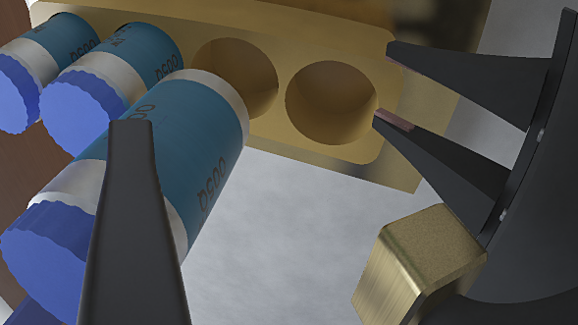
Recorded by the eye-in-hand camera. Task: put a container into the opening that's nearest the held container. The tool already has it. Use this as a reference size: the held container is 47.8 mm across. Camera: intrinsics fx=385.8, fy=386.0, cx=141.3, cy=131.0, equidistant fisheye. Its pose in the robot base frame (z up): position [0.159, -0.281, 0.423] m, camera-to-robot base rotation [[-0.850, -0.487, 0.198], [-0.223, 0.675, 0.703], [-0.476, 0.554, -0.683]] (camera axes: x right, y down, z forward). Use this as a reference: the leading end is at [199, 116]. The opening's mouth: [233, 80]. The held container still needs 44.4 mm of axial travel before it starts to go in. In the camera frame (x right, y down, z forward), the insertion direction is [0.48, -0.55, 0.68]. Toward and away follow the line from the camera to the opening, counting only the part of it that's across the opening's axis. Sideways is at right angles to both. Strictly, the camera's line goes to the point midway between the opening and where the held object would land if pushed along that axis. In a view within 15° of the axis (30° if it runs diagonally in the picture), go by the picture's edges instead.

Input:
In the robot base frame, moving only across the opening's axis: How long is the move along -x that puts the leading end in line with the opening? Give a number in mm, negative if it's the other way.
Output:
3.7
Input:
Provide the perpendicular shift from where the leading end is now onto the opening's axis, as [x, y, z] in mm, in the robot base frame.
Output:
[-3.7, 3.0, 0.0]
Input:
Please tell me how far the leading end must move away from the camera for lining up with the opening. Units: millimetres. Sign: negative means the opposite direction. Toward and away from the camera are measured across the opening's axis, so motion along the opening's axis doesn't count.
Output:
2.5
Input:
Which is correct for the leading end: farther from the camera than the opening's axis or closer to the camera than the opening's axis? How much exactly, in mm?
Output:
closer, 2.5 mm
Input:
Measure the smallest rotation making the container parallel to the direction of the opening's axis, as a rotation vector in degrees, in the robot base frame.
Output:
[-5, -1, 0]
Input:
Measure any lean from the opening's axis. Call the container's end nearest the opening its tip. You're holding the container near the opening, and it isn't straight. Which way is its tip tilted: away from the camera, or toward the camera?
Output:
away
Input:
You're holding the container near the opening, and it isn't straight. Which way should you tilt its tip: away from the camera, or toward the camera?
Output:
toward
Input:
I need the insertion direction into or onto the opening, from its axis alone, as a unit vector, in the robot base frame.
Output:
[0.00, 0.00, -1.00]
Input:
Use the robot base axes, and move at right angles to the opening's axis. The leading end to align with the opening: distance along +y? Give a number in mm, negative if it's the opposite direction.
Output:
3.0
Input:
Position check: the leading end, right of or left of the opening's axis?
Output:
left
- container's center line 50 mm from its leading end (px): [149, 182]
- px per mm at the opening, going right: 1.8
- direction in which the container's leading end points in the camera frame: [0.47, -0.49, 0.74]
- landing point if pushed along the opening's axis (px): [229, 73]
